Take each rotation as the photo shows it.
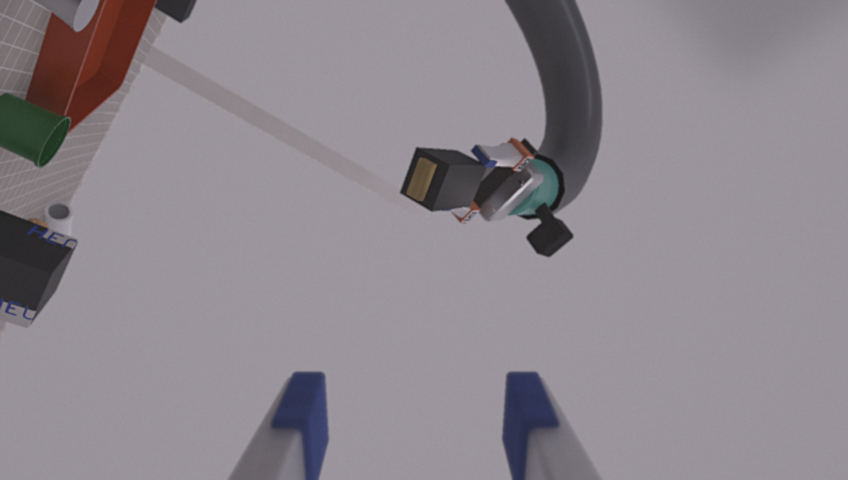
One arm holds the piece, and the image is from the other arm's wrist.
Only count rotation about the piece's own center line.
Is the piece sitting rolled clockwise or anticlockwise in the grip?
anticlockwise
